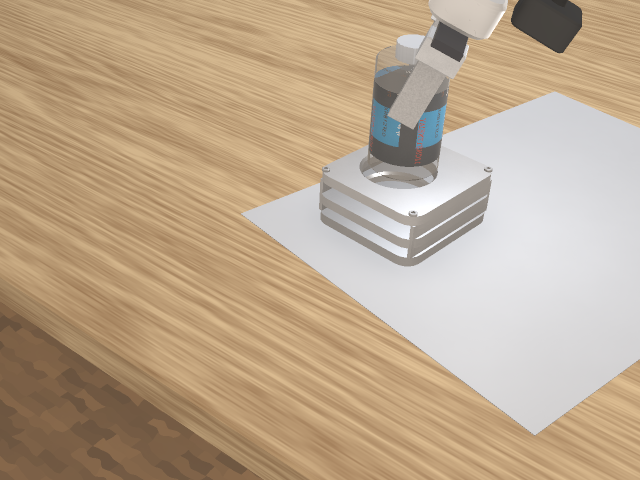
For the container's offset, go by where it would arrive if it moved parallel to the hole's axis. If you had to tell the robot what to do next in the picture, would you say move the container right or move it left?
I'd say move it left.
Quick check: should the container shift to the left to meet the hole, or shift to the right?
It should shift to the left.
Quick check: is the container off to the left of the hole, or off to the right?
It's off to the right.
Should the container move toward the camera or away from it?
toward
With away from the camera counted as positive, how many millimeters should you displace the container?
-2.7 mm
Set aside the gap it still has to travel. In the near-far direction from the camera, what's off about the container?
It's too far from the camera.
